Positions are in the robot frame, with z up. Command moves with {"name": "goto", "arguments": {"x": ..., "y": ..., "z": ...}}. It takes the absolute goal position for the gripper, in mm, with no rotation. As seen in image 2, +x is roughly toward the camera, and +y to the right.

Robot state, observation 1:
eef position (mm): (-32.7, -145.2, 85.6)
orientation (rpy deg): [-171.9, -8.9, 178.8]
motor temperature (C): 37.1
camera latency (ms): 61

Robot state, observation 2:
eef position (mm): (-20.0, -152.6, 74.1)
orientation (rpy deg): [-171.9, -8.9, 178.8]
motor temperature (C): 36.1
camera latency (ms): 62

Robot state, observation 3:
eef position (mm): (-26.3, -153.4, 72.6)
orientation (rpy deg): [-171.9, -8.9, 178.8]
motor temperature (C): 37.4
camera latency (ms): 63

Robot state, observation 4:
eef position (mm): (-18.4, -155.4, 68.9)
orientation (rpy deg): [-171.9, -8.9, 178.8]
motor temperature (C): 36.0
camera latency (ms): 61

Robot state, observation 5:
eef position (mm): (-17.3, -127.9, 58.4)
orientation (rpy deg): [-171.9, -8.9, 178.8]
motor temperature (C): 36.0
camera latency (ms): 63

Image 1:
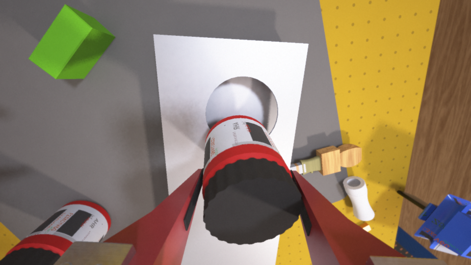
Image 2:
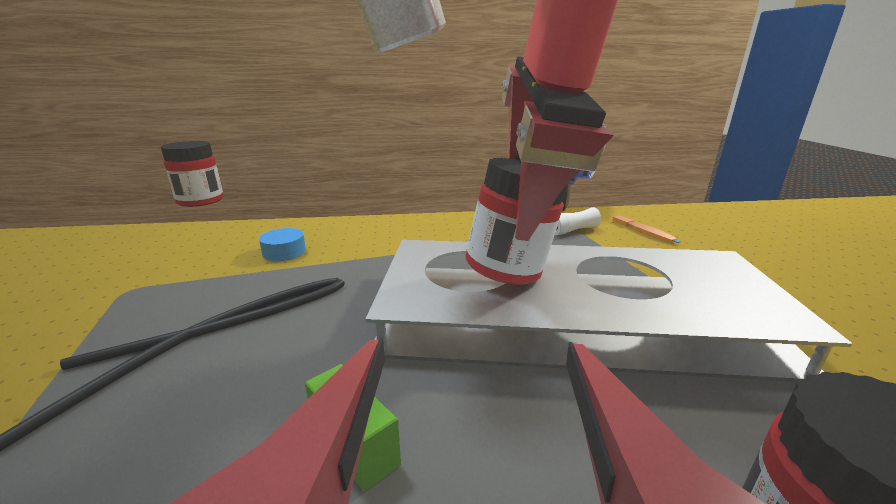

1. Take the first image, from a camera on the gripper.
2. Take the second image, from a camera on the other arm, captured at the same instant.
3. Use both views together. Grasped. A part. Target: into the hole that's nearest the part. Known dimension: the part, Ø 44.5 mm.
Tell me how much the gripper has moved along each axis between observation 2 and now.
(2.7, 24.7, -15.7)
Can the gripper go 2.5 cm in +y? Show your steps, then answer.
Now at (-17.3, -127.9, 58.4)
Move by (0.0, 25.0, 0.0)
x: -17.3 + 0.0 = -17.3
y: -127.9 + 25.0 = -102.9
z: 58.4 + 0.0 = 58.4
Answer: {"name": "goto", "arguments": {"x": -17.3, "y": -102.9, "z": 58.4}}
